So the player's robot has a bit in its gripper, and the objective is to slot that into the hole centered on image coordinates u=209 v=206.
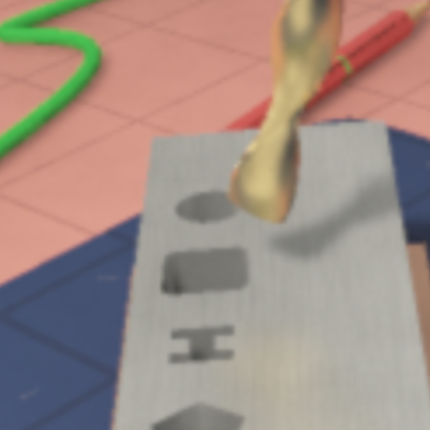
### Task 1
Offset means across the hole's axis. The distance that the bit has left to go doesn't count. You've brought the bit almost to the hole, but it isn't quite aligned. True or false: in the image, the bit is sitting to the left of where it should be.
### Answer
False
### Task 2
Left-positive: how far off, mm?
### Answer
-8.7 mm
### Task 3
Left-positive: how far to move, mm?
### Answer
8.7 mm
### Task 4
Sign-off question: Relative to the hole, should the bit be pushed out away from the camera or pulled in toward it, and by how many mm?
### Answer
Out away from the camera, 29.3 mm
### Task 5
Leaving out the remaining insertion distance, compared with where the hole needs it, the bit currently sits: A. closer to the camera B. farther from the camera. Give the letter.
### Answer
A
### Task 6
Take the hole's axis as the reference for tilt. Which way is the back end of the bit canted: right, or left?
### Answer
It's canted right.
